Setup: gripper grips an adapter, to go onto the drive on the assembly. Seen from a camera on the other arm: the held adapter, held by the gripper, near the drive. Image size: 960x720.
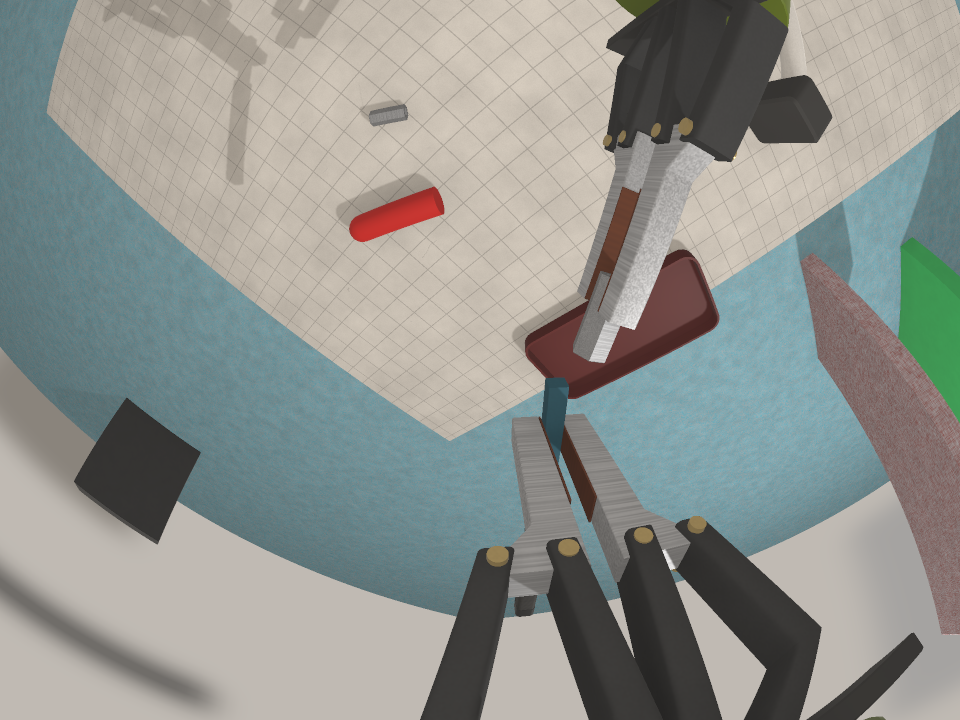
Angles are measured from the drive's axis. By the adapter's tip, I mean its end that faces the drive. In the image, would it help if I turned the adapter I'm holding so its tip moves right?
Yes
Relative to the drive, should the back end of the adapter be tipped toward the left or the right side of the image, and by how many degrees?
Toward the left side, 15 degrees
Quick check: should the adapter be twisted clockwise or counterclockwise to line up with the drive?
clockwise
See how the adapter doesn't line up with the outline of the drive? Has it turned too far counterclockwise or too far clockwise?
counterclockwise
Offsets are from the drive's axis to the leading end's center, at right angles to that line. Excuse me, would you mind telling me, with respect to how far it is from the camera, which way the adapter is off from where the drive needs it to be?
Too far from the camera
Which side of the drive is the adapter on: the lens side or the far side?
the far side
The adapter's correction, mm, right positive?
-9 mm
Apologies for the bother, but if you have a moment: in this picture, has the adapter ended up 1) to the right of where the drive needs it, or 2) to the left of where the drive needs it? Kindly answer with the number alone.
1
